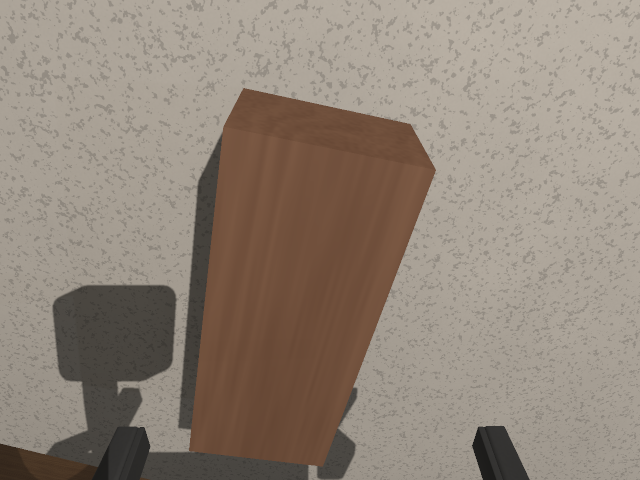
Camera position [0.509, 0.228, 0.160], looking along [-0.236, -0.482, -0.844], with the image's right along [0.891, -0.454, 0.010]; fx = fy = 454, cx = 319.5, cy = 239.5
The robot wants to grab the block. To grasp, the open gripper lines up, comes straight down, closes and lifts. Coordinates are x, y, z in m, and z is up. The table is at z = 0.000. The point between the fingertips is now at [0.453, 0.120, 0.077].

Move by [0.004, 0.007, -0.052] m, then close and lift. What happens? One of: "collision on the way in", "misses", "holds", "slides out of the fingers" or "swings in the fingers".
holds

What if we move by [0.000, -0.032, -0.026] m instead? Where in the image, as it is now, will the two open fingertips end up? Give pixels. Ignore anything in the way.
[222, 420] and [478, 420]

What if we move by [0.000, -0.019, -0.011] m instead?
[195, 438] and [482, 437]

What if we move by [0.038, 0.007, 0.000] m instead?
[244, 382] and [602, 382]

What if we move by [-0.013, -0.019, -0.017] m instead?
[168, 432] and [440, 431]
